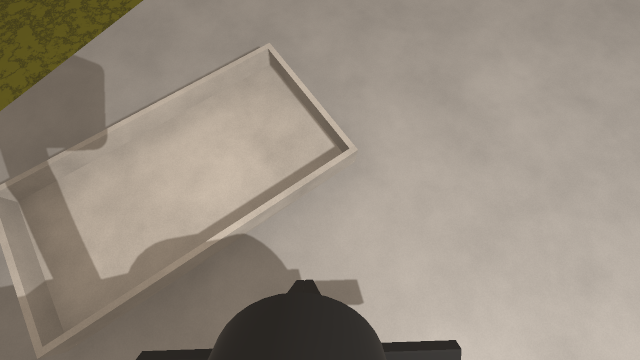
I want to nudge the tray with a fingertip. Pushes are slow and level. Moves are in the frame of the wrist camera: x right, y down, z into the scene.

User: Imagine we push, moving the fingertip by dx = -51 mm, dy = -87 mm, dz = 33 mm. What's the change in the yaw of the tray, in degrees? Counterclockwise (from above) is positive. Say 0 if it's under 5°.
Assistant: 26
